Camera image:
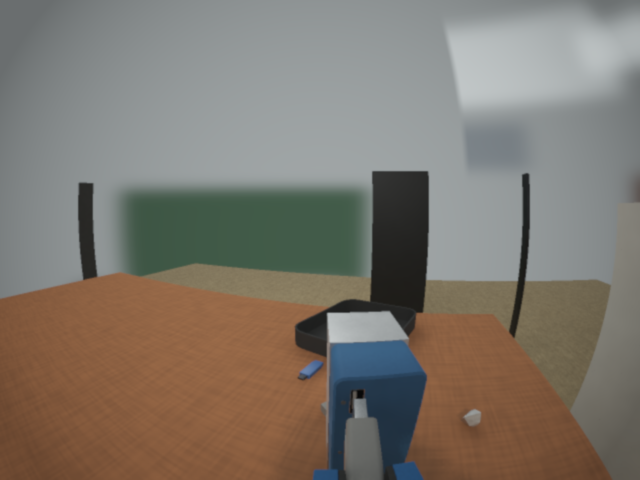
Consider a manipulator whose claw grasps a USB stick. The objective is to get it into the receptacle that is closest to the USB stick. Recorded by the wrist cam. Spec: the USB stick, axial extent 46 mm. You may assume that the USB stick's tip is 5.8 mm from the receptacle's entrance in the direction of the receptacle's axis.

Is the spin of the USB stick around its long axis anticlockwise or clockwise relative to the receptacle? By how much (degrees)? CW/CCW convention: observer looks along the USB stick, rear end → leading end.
0°
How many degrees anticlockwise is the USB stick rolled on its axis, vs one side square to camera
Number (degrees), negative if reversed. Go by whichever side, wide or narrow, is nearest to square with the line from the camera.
-7
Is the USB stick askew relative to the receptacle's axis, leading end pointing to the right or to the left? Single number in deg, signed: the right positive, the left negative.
+5
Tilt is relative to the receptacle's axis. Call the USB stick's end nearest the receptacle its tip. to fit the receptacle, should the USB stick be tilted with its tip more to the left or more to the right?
left
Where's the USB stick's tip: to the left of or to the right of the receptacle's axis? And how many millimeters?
right, 0.2 mm
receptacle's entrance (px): [356, 401]
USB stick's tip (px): [358, 409]
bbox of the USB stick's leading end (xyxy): [351, 398, 366, 420]
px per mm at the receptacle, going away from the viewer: 1.8
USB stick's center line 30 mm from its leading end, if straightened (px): [370, 472]
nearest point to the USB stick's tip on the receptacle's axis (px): [358, 410]
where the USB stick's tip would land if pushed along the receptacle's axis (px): [356, 400]
